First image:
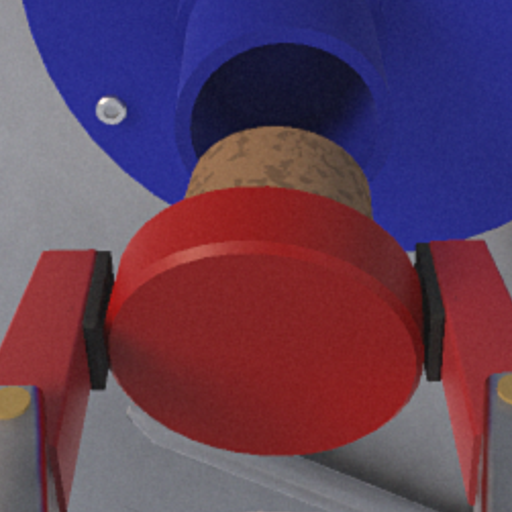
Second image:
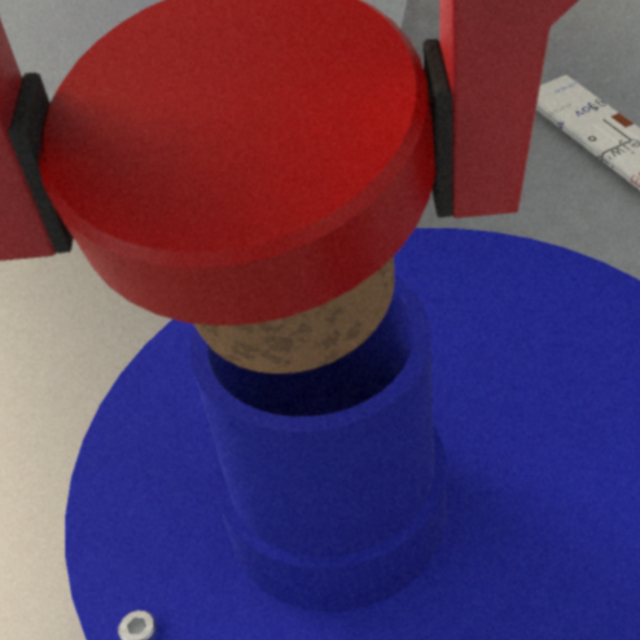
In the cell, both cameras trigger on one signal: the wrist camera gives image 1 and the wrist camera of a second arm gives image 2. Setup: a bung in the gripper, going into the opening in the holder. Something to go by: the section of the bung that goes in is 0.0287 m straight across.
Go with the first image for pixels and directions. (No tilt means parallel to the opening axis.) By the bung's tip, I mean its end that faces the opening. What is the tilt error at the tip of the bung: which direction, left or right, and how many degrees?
Right, 5°
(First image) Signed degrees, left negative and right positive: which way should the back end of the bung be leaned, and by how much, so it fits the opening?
+5°
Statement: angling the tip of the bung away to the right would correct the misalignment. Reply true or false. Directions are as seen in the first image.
false
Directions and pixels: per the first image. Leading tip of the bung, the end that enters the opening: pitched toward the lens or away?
Toward the lens
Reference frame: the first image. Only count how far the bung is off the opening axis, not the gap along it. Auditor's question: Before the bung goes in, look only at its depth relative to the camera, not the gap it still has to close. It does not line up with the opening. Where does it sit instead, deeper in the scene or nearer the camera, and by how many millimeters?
Deeper in the scene, 3.9 mm
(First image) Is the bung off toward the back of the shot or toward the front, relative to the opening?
Toward the back
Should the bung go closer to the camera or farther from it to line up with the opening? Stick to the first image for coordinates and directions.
Closer
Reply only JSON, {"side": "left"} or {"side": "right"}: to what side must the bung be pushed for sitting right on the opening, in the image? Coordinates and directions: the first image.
{"side": "right"}
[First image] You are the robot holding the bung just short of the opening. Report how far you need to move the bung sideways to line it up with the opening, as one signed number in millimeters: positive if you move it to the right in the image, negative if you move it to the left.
+1.1 mm
